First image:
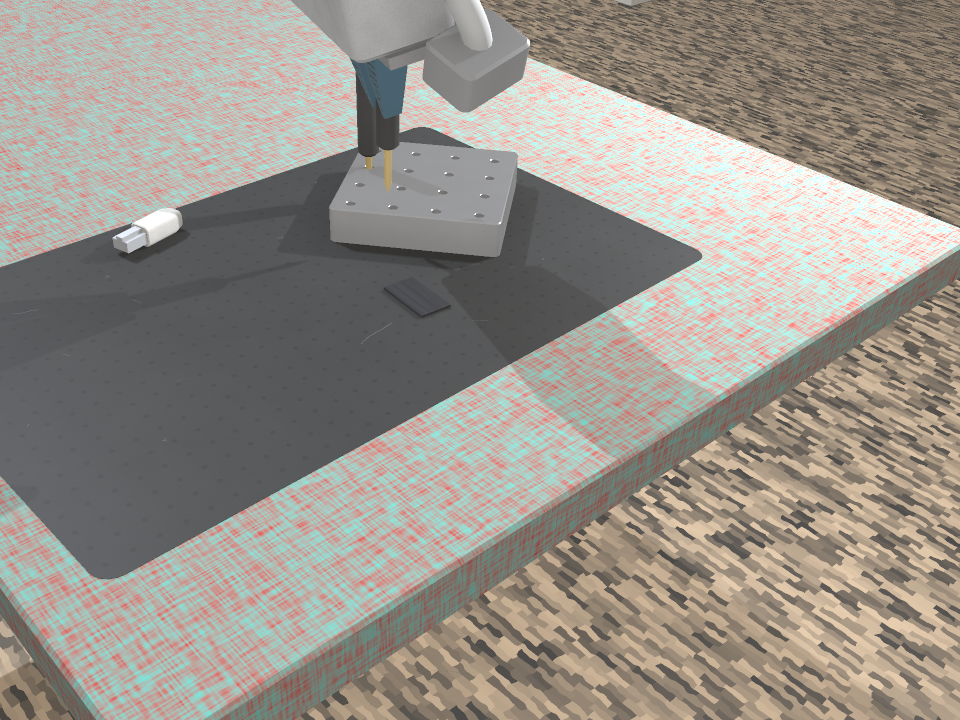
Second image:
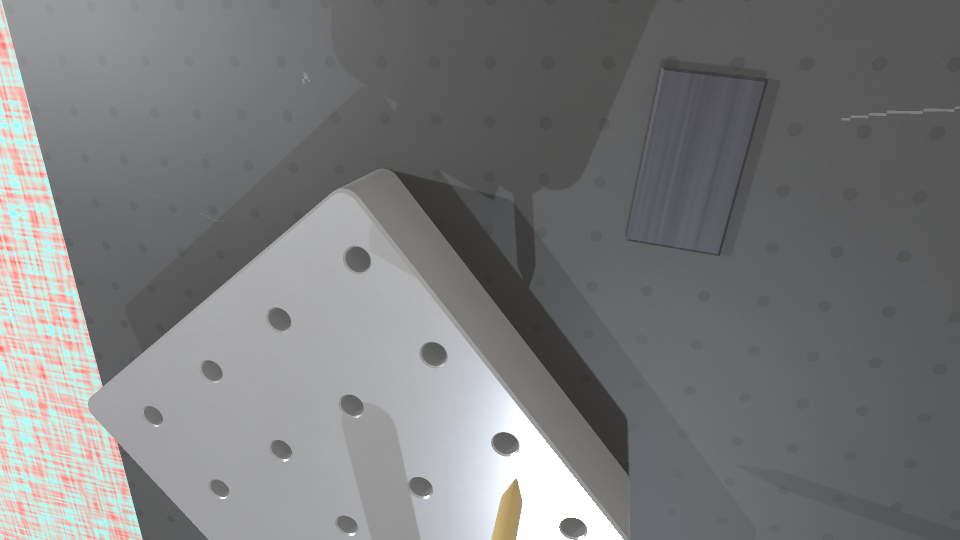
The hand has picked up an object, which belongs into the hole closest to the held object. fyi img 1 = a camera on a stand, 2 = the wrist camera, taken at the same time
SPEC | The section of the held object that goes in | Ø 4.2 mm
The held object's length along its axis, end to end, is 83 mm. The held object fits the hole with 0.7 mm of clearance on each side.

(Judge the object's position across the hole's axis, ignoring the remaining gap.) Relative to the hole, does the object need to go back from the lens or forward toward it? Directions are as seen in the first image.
Back from the lens, 3.2 mm.

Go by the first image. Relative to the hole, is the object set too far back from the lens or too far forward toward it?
Too far forward toward the lens, 3.2 mm.

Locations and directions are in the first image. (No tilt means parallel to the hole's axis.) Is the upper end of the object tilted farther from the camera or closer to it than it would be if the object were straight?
closer

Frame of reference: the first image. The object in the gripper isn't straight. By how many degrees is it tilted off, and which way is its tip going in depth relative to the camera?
4°, tip away from the camera

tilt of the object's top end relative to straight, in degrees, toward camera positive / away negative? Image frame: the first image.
+4°

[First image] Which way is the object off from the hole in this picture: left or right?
left

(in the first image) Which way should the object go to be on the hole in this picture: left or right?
right
